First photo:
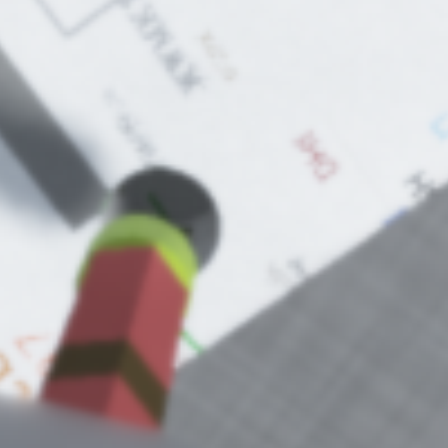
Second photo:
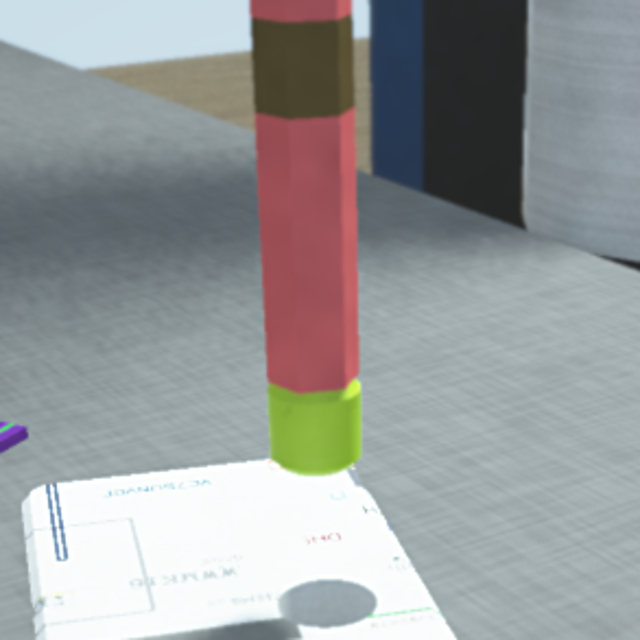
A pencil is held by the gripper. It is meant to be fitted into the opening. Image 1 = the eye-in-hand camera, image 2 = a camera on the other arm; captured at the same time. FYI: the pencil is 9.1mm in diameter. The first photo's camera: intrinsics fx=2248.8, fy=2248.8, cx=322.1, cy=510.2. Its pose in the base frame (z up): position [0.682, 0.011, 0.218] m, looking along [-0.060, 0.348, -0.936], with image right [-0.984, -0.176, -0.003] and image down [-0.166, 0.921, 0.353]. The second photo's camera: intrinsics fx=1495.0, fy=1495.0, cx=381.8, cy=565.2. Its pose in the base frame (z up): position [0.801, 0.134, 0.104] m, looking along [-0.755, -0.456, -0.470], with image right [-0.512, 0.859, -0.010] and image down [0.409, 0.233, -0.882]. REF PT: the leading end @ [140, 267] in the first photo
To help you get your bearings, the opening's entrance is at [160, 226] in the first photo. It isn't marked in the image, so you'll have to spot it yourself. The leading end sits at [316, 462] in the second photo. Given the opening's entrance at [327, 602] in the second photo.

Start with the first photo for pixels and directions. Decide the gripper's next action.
It's lined up and straight, so guide it straight in.
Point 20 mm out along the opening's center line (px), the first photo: [142, 286]
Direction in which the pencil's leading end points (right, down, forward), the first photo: [0.00, -0.35, 0.94]
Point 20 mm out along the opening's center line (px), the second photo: [322, 425]
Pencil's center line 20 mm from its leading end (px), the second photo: [310, 265]
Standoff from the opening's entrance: 16.2 mm
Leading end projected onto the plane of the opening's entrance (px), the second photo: [321, 604]
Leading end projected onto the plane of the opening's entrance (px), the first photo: [154, 220]
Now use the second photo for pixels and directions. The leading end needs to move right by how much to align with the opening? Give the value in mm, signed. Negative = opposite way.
0.7
